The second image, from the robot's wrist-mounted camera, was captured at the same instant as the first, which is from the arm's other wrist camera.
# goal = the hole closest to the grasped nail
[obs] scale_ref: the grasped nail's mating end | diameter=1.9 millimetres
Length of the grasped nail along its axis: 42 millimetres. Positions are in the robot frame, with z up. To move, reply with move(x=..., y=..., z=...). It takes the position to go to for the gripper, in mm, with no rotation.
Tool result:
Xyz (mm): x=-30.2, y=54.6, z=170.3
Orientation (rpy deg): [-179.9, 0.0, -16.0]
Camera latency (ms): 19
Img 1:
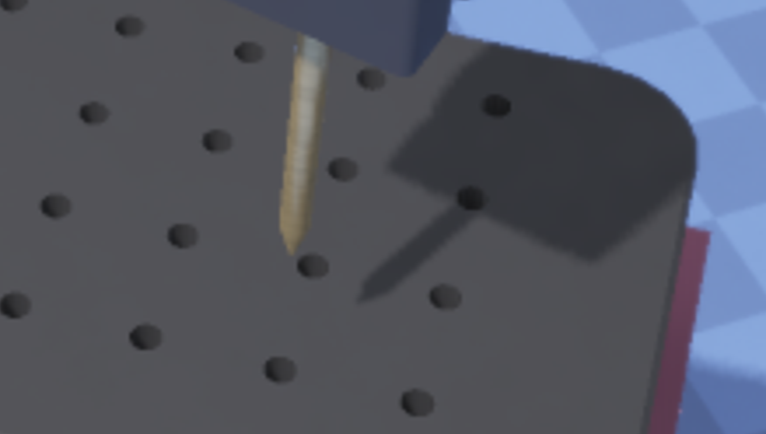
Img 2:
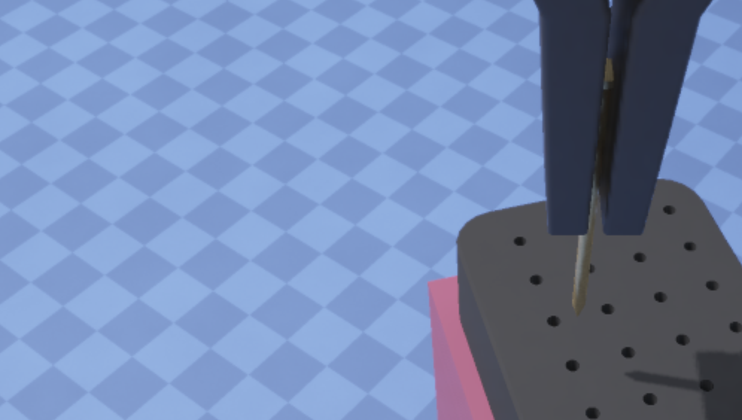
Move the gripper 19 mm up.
move(x=-30.2, y=54.6, z=189.3)

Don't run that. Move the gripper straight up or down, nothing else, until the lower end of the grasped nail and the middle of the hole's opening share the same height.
move(x=-30.2, y=54.6, z=158.6)

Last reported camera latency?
19 ms
